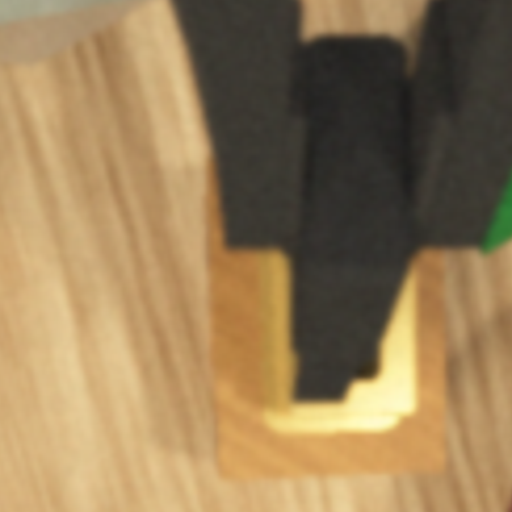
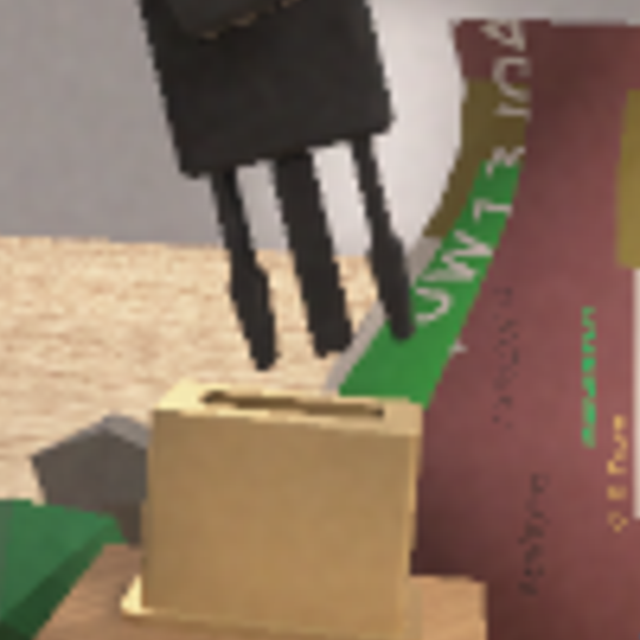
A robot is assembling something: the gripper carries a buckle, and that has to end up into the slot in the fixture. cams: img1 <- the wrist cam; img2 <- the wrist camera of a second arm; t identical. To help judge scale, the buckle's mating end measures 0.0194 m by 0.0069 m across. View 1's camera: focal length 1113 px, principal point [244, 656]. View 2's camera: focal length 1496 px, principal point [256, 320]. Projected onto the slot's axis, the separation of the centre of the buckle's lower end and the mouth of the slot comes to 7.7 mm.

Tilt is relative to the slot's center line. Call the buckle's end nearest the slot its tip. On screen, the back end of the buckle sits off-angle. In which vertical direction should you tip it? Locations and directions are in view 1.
Down
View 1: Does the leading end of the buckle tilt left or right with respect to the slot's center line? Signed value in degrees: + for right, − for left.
2
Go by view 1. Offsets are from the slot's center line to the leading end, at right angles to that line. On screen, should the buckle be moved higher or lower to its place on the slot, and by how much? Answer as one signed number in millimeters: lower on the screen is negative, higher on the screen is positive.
+5.1 mm
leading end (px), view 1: [318, 338]
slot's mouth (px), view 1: [350, 303]
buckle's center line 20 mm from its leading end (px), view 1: [332, 271]
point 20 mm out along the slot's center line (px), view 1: [374, 286]
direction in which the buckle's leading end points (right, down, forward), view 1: [-0.01, 0.09, 1.00]
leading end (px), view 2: [336, 350]
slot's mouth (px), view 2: [291, 405]
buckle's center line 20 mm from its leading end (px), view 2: [294, 172]
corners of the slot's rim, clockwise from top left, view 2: [206, 390], [384, 406], [381, 421], [195, 404]
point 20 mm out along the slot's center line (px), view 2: [304, 231]
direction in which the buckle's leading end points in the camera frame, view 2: [0.23, 0.96, 0.13]
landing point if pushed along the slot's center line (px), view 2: [330, 418]
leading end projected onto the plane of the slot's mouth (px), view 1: [312, 342]
